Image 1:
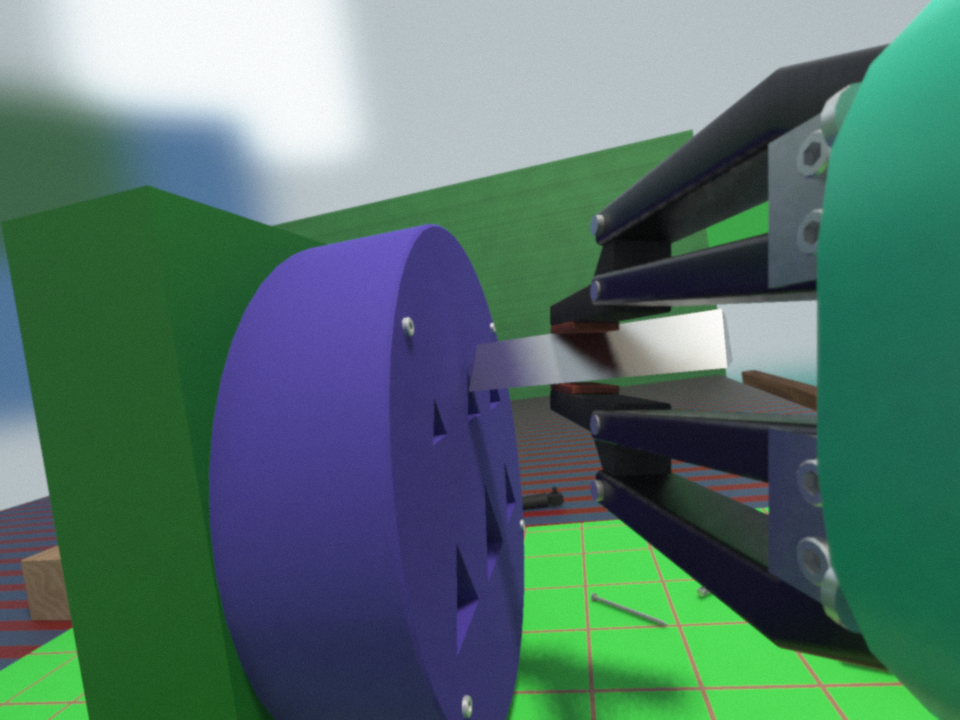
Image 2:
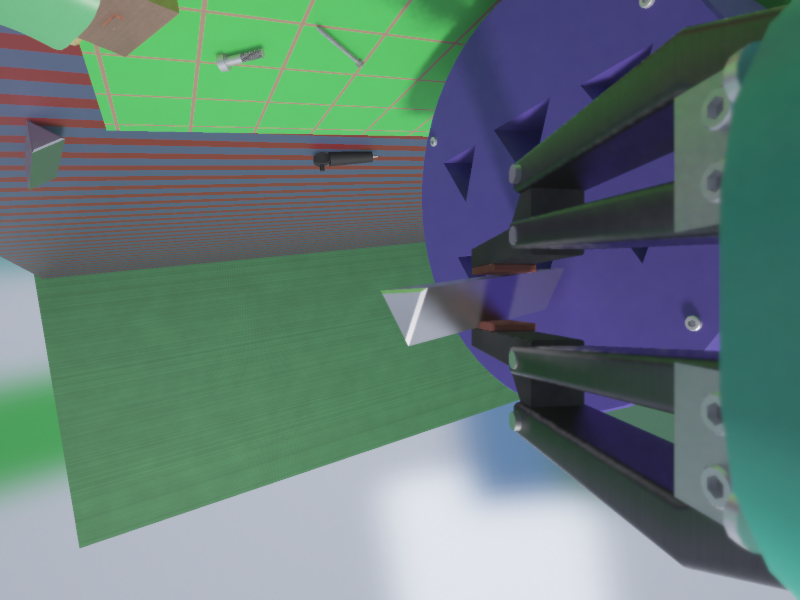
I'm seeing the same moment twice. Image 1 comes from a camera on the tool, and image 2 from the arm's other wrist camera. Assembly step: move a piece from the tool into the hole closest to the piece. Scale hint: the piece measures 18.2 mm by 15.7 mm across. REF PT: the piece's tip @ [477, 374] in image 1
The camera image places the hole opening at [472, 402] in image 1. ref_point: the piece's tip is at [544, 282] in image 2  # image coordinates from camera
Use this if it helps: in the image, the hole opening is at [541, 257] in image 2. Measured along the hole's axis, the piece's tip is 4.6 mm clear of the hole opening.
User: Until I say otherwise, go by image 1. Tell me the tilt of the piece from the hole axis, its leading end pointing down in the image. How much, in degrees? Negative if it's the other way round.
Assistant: -2
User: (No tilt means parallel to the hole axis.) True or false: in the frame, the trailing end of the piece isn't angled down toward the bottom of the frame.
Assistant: False
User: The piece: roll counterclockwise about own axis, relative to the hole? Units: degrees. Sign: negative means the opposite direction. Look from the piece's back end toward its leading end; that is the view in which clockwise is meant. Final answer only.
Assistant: -4
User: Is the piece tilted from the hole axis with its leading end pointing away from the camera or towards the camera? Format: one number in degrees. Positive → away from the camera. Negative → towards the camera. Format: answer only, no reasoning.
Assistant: 16
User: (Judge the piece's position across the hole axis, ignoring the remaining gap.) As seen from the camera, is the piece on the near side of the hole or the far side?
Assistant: near
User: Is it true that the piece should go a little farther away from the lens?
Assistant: Yes
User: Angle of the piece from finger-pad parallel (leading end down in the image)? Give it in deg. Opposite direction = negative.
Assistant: 6
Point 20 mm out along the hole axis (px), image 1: [527, 395]
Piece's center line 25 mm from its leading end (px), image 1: [544, 367]
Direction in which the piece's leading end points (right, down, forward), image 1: [-0.87, 0.11, 0.47]
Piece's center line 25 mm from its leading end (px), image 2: [510, 288]
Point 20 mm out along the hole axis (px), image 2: [503, 262]
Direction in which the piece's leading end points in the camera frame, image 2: [0.70, -0.11, 0.71]
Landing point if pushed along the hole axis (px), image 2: [552, 281]
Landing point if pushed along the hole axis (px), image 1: [465, 376]
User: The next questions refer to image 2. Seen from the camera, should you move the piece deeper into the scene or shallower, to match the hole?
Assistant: Deeper
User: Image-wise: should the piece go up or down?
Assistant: Up
